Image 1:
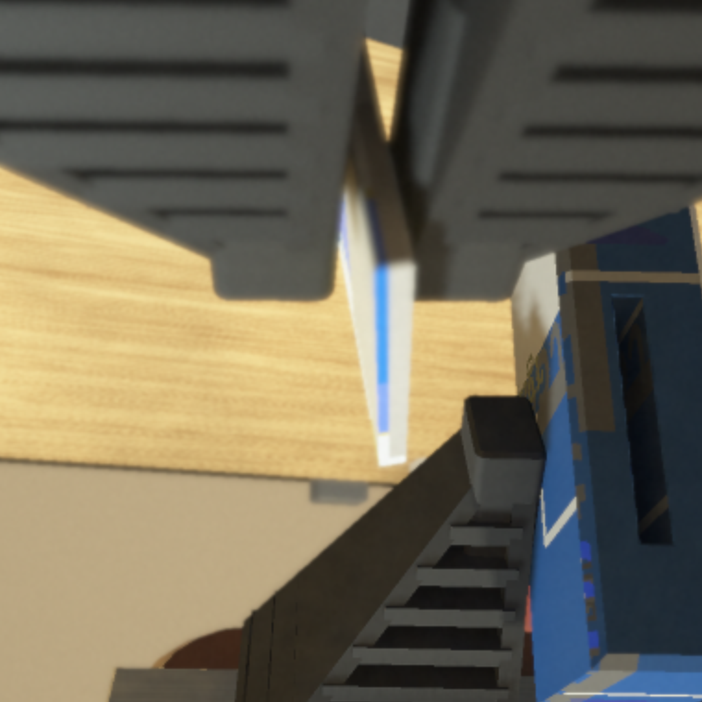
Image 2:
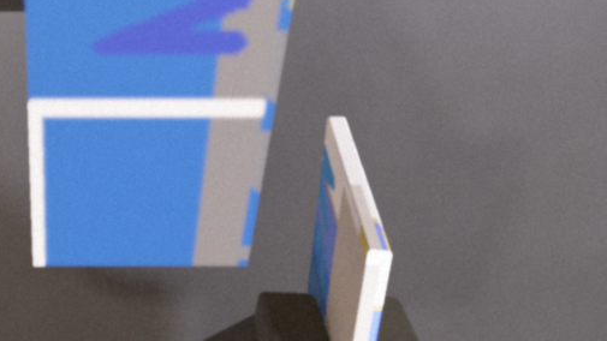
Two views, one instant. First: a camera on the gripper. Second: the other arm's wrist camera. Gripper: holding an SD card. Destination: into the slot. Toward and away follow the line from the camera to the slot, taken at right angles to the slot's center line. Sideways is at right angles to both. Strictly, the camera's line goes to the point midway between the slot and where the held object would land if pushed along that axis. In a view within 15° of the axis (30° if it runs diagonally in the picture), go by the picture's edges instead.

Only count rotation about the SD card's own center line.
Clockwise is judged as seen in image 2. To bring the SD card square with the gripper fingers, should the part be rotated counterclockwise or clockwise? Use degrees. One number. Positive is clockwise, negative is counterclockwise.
-8
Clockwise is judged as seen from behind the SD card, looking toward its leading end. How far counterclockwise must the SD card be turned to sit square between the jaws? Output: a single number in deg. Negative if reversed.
-8
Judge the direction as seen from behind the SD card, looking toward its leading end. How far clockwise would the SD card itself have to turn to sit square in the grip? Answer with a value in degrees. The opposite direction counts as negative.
+8
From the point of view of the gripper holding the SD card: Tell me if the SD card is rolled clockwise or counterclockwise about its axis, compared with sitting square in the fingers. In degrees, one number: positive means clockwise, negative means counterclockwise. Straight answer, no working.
-8
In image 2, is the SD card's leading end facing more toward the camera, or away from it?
toward
